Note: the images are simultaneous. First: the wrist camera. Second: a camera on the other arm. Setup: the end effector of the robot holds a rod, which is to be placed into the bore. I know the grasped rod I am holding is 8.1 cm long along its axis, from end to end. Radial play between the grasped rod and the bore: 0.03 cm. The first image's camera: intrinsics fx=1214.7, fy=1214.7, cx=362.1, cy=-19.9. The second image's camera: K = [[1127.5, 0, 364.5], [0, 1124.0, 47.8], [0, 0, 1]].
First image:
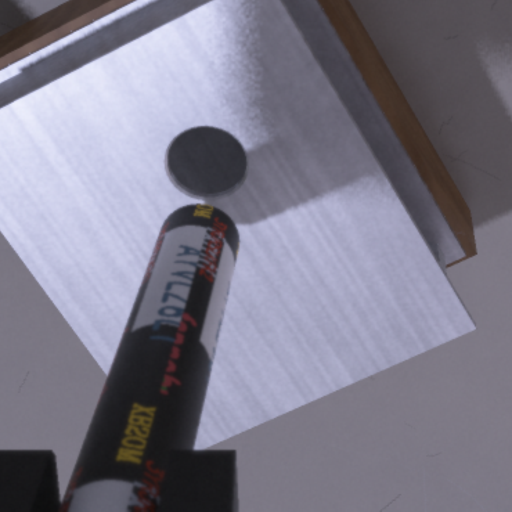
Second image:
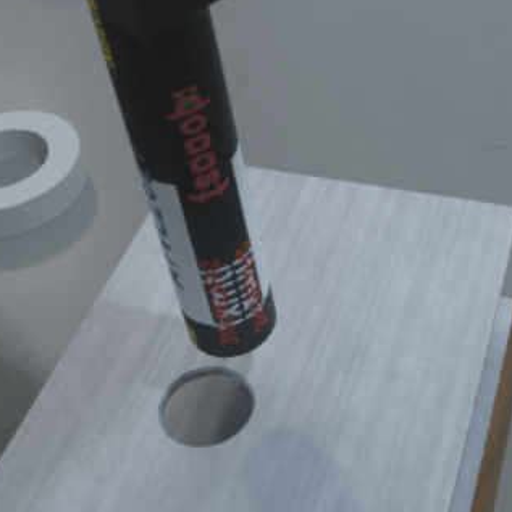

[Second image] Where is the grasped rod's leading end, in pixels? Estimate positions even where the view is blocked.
(233, 326)
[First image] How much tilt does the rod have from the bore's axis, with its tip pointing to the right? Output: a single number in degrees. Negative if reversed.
1.7
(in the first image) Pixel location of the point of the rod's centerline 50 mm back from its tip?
(140, 442)
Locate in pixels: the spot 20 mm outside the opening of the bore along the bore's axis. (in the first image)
(190, 230)
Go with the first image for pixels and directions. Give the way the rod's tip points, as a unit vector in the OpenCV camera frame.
[0.01, -0.28, 0.96]
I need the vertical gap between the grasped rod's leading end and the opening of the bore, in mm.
10.6 mm
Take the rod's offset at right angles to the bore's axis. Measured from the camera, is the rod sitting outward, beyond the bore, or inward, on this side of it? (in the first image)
Outward
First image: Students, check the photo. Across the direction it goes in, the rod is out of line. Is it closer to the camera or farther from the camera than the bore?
Farther
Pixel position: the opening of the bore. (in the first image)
(206, 163)
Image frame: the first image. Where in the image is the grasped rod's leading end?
(201, 235)
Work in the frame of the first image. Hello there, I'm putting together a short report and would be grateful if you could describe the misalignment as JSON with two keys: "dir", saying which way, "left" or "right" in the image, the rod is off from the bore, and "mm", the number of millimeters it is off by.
{"dir": "right", "mm": 1.8}
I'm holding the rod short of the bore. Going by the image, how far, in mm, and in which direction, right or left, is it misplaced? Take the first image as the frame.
1.8 mm, right
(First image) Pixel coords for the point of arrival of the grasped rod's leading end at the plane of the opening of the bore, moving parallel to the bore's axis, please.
(209, 200)
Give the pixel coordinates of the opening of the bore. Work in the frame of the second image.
(206, 405)
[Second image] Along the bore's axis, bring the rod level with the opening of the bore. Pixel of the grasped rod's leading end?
(242, 375)
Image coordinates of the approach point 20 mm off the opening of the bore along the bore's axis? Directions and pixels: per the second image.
(186, 309)
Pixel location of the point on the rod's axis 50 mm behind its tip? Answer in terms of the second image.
(161, 49)
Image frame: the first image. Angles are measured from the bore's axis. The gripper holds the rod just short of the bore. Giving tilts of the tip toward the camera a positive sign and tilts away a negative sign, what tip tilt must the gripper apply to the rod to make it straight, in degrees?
+3.8°
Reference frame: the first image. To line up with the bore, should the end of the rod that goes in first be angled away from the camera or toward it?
toward
